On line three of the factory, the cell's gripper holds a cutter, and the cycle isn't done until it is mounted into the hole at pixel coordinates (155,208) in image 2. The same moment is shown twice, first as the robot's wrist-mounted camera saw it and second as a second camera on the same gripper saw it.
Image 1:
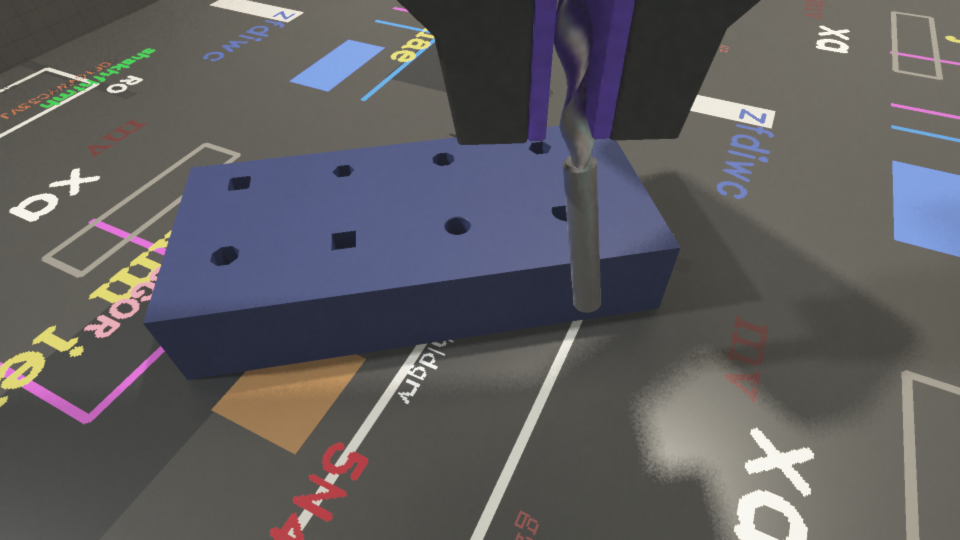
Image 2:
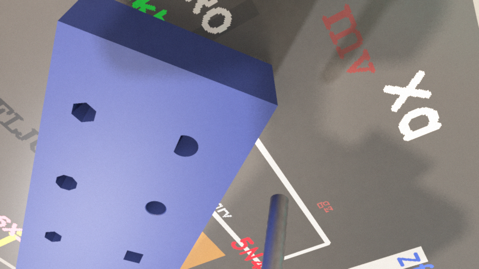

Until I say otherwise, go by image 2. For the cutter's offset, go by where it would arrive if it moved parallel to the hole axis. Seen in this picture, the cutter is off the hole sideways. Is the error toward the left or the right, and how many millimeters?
Toward the right, 33.3 mm
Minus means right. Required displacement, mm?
33.3 mm
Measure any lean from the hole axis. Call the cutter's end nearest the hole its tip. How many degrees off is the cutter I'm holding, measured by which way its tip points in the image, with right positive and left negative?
9°
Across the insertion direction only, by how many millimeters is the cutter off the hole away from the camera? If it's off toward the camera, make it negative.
-9.4 mm
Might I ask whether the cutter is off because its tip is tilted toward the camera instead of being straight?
Yes
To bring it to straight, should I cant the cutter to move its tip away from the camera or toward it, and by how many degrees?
Tip away from the camera, 5°
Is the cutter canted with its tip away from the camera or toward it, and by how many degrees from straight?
Tip toward the camera, 5°
